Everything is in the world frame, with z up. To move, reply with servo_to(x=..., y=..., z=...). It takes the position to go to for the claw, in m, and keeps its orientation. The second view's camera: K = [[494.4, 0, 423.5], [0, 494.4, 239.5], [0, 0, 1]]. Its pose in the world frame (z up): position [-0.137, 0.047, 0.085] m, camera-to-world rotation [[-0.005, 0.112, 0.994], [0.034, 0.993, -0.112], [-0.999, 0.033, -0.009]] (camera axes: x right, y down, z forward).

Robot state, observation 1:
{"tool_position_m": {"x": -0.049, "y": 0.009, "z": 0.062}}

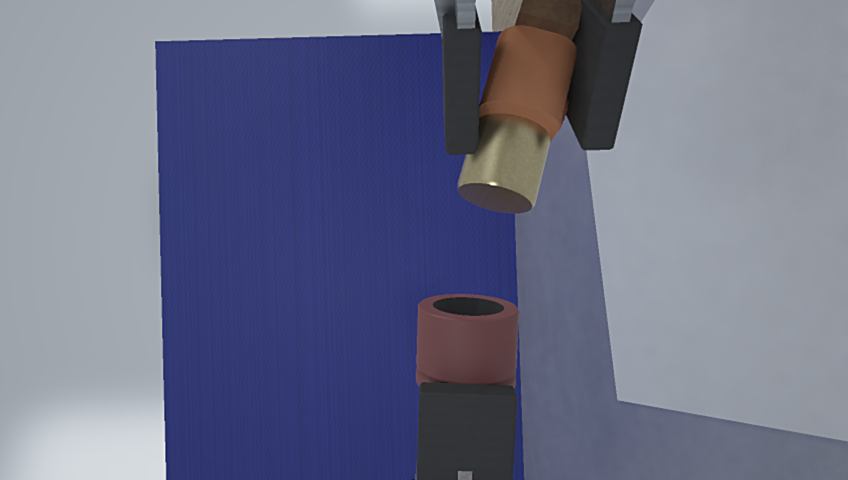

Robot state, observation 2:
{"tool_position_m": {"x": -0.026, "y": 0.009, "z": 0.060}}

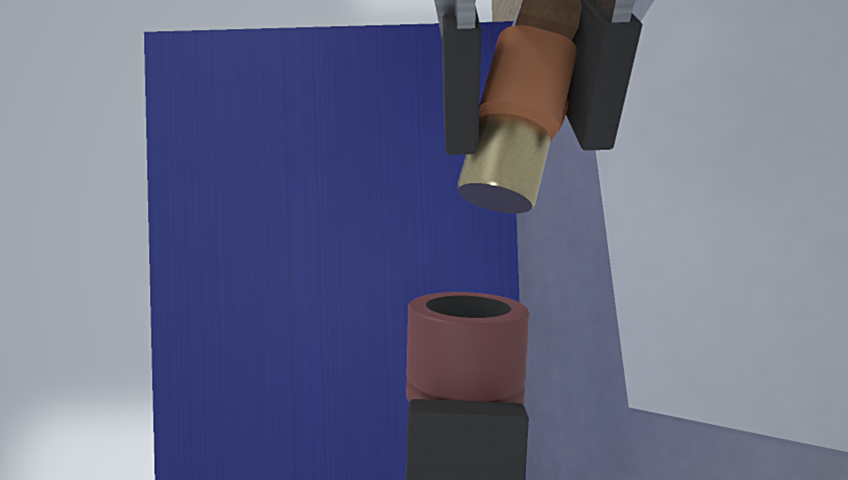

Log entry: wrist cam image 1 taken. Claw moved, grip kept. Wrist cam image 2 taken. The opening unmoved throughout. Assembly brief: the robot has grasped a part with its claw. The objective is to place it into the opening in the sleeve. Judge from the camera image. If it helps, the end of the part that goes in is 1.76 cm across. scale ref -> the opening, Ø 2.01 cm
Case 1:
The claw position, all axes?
{"x": -0.026, "y": 0.009, "z": 0.060}
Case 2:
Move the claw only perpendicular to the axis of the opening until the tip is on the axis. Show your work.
Now at {"x": -0.026, "y": 0.009, "z": 0.060}
Move by {"x": 0.004, "y": -0.001, "z": 0.004}
x: -0.026 + 0.004 = -0.022
y: 0.009 - 0.001 = 0.008
z: 0.060 + 0.004 = 0.064
Answer: servo_to(x=-0.022, y=0.008, z=0.064)
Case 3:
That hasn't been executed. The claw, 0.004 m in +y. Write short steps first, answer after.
Now at {"x": -0.026, "y": 0.009, "z": 0.060}
Move by {"x": 0.000, "y": 0.004, "z": 0.000}
x: -0.026 + 0.000 = -0.026
y: 0.009 + 0.004 = 0.013
z: 0.060 + 0.000 = 0.060
Answer: servo_to(x=-0.026, y=0.013, z=0.060)
